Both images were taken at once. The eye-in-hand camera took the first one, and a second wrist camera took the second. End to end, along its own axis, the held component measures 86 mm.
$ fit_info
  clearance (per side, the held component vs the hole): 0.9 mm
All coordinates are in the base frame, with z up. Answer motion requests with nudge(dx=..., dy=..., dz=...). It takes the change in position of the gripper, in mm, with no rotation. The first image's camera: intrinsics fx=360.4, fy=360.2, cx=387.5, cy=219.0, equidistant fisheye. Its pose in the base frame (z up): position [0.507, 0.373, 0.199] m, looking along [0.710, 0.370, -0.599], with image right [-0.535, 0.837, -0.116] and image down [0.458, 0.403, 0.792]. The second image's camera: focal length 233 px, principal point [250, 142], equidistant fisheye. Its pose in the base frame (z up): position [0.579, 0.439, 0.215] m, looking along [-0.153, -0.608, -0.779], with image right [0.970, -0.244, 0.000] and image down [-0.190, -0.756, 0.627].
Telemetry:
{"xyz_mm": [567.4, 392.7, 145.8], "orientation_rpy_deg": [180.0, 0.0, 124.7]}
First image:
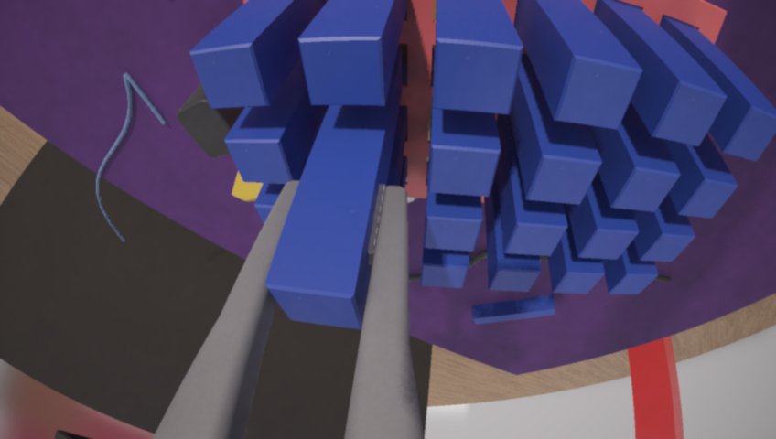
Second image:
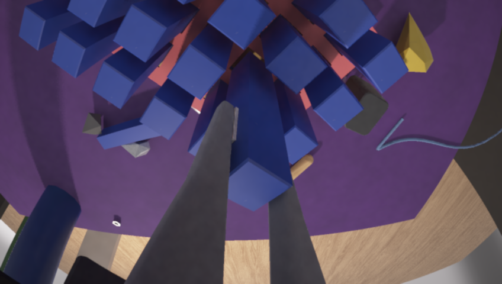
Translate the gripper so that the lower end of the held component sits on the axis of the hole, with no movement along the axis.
nudge(dx=-0.6, dy=0.7, dz=0.0)
